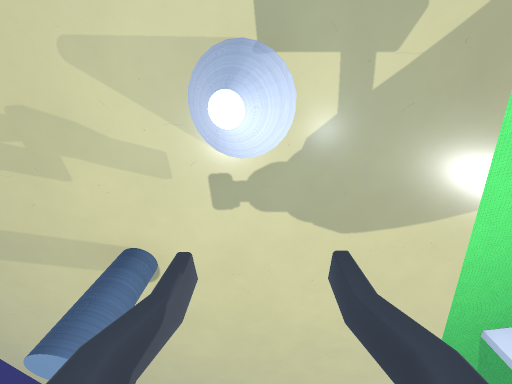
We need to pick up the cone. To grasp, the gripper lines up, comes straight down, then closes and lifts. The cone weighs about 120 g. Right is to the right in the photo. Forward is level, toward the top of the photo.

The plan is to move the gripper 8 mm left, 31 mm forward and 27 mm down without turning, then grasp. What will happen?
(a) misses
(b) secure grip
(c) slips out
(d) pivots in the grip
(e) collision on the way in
a

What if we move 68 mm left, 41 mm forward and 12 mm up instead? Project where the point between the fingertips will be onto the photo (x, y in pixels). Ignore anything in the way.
(91, 213)

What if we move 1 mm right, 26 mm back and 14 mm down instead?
(263, 278)

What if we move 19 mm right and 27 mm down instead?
(289, 235)

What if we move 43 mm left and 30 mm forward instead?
(172, 218)

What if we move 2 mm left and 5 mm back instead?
(257, 272)

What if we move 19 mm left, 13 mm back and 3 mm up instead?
(227, 287)

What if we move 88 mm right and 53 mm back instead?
(395, 327)

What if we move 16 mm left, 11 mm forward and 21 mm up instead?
(223, 285)
